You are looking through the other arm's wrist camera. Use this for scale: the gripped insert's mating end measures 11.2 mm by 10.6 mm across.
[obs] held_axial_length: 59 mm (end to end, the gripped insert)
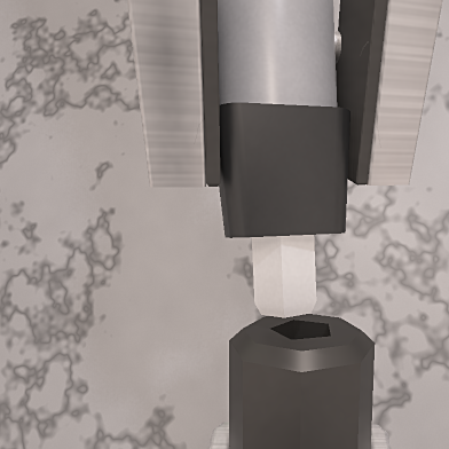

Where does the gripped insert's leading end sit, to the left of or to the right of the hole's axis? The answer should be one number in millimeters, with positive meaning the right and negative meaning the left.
-3.0

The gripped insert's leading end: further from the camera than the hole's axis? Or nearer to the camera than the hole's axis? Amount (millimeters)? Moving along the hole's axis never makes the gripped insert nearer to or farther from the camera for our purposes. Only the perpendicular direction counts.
Nearer, 0.1 mm

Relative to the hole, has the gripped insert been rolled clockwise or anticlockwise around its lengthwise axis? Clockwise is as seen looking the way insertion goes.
Anticlockwise

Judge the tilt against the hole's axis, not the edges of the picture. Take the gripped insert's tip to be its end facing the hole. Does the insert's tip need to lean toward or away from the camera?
It needs to lean away from the camera.

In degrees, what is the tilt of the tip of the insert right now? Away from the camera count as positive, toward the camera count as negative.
-4°

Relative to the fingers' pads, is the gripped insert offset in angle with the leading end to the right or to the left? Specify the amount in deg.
0°

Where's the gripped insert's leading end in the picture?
(286, 312)

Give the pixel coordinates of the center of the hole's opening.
(302, 329)

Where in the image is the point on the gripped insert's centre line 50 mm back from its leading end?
(275, 36)

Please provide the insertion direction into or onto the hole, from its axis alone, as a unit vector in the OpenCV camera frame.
[-0.02, 0.99, 0.11]

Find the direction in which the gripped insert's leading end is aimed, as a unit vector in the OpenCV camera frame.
[0.04, 1.00, 0.03]

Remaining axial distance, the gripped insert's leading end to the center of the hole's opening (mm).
3.2 mm

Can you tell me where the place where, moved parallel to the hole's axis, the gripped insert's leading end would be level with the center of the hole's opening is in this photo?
(286, 329)

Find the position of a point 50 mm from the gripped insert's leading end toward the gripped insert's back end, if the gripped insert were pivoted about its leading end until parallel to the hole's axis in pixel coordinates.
(290, 27)

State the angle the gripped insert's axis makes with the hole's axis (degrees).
5°
